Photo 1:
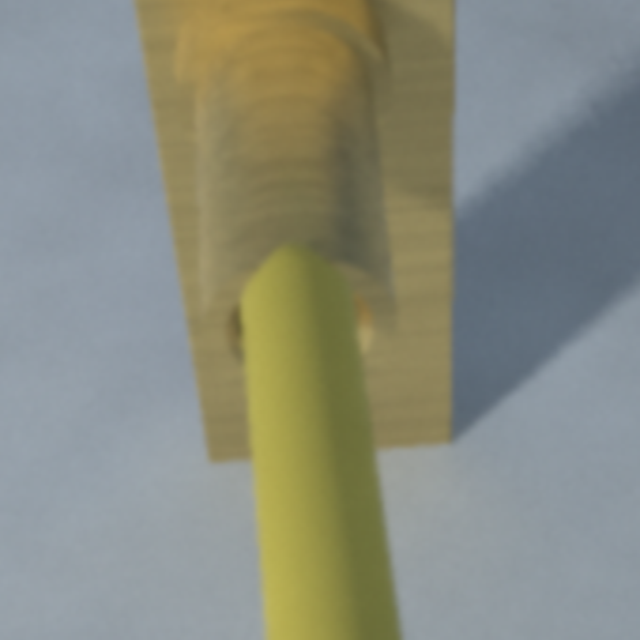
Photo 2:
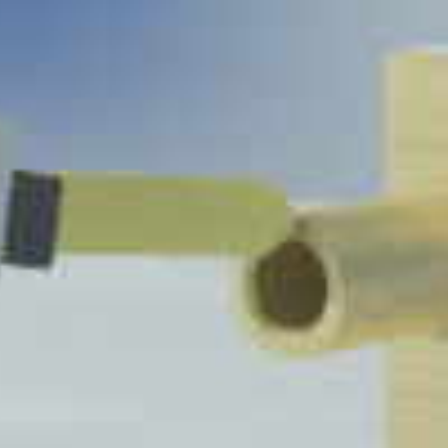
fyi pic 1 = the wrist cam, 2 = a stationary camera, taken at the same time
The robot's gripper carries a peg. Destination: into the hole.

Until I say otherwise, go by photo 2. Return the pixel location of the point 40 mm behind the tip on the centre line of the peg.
[78, 213]
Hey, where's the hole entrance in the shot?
[285, 287]
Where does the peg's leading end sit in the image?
[282, 217]
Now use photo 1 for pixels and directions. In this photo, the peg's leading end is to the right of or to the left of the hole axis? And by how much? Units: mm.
0 mm
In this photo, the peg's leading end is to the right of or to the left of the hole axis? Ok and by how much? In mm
0 mm
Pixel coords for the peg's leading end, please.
[292, 263]
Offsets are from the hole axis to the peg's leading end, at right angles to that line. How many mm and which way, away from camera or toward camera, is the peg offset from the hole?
9 mm toward the camera.
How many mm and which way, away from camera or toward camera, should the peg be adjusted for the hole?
9 mm away from the camera.
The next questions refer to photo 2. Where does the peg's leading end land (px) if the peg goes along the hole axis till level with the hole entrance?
[284, 217]
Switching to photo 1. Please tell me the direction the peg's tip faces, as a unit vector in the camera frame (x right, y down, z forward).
[-0.06, -0.76, 0.65]
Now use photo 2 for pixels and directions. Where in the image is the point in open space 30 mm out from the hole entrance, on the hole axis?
[128, 316]
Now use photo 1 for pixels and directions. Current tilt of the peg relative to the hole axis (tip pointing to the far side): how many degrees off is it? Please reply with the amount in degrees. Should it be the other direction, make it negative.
7
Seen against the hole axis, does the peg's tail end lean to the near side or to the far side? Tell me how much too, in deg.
near side, 7°
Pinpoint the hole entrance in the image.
[299, 331]
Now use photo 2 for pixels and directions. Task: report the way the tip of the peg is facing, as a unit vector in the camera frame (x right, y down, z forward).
[0.65, 0.00, 0.76]
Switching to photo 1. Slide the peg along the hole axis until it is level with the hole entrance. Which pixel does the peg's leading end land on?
[292, 260]
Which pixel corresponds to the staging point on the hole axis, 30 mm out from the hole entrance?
[317, 591]
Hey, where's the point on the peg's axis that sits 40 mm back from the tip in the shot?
[329, 593]
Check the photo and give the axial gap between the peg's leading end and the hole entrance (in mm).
0 mm
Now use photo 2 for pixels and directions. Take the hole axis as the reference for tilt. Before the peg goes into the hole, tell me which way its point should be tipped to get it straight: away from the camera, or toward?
Toward
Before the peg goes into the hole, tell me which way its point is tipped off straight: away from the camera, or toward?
Away
